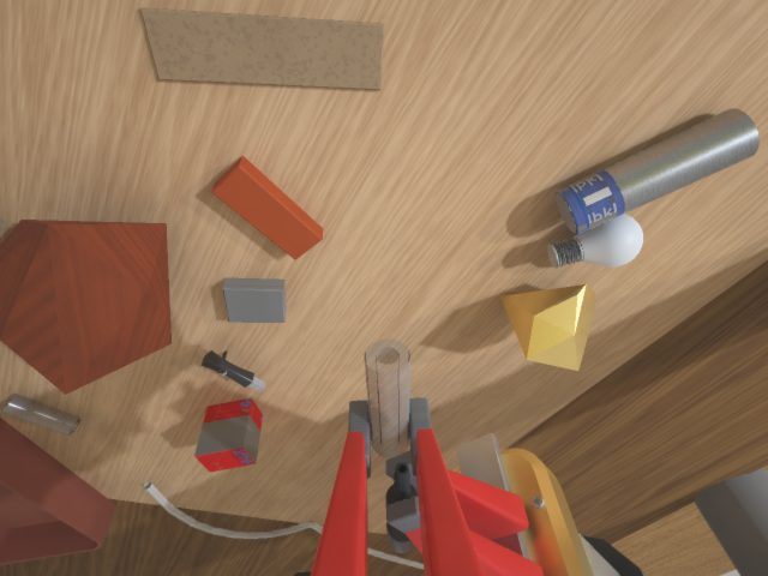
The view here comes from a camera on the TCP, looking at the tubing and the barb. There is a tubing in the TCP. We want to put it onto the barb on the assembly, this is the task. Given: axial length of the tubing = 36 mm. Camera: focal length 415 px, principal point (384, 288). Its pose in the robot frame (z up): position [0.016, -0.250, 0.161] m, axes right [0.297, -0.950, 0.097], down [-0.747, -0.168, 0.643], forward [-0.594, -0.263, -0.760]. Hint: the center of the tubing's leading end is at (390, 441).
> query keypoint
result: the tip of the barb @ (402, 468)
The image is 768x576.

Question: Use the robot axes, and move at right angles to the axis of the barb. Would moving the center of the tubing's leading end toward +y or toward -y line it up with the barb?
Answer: -y

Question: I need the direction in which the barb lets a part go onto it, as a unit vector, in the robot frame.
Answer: [-0.95, -0.32, 0.05]

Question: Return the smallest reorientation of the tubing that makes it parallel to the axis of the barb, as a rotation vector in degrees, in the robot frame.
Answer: [0, 0, 0]

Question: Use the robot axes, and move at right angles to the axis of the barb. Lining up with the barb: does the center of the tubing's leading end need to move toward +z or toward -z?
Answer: +z

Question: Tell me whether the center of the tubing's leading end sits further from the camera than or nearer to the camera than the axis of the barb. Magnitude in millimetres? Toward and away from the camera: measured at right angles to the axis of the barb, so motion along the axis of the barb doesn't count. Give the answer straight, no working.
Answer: Further, 2.7 mm

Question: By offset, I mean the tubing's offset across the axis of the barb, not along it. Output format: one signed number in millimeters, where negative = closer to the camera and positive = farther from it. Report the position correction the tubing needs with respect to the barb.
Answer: -2.7

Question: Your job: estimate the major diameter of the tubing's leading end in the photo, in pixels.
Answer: 38 px

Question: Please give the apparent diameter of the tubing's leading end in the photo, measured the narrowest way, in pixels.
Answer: 34 px

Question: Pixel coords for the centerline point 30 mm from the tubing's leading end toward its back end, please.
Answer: (387, 372)

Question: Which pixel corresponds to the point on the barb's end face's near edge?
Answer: (402, 475)

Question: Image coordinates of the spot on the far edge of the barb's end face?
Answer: (401, 462)

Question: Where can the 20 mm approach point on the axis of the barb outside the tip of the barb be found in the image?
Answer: (401, 430)

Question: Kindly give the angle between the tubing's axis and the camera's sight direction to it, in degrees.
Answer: 32°

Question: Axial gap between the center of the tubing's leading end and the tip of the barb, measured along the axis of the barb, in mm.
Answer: 10.4 mm

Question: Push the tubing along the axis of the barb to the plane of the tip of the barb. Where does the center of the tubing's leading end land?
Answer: (390, 460)
